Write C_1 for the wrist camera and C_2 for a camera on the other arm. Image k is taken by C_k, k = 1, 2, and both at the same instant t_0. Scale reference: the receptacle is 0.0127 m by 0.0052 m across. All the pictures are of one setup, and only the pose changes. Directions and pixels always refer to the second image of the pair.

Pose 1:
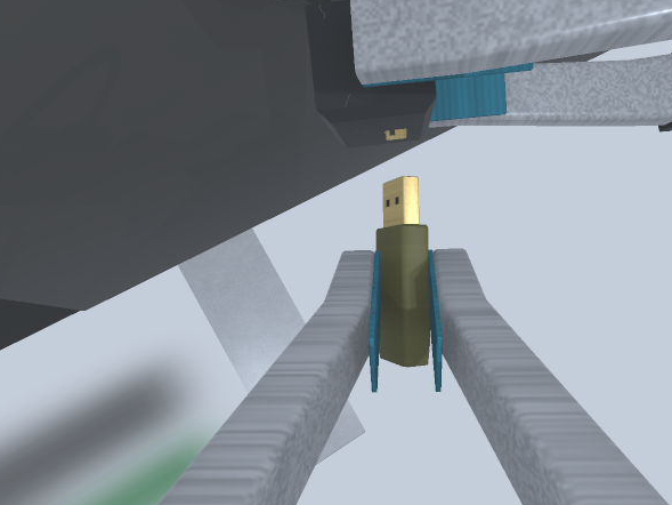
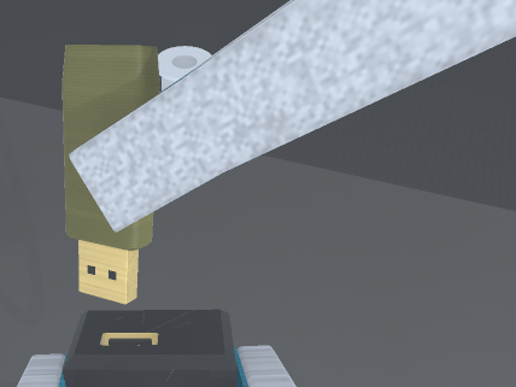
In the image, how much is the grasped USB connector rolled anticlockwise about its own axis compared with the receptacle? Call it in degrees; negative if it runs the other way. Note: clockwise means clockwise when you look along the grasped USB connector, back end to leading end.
-26.9
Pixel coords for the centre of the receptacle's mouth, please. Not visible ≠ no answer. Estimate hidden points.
(129, 338)
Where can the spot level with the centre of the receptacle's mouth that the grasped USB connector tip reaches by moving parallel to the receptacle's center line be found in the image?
(111, 338)

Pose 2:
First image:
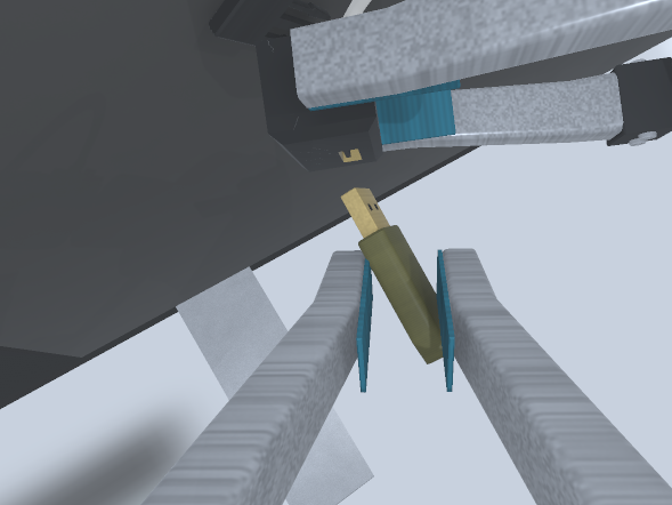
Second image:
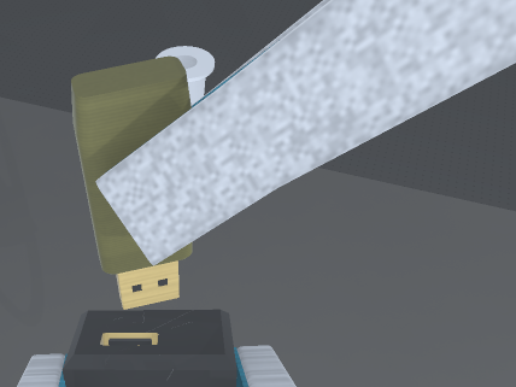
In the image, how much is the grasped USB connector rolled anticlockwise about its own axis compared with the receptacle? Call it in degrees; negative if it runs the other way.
15.2
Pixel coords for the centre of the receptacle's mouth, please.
(129, 338)
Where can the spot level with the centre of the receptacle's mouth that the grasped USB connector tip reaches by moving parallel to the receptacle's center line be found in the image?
(151, 339)

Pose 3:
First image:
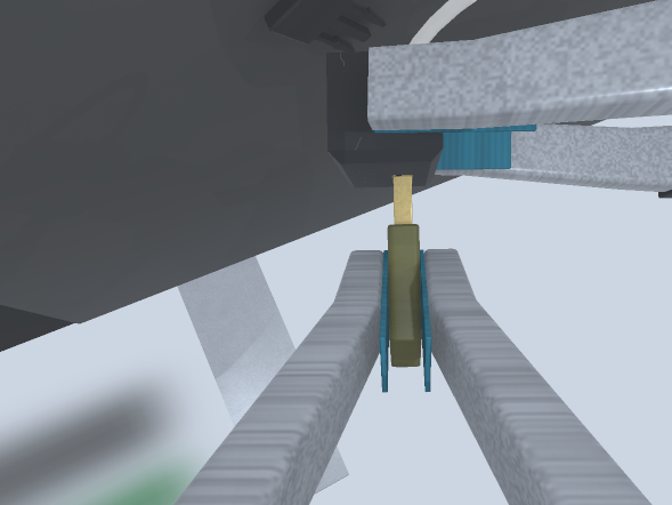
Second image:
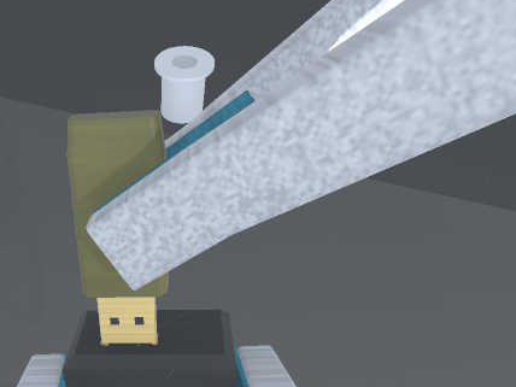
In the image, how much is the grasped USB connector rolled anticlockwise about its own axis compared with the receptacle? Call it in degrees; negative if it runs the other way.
0.0
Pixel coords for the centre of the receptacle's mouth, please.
(129, 338)
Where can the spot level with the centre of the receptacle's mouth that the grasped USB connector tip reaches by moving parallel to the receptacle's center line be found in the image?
(129, 338)
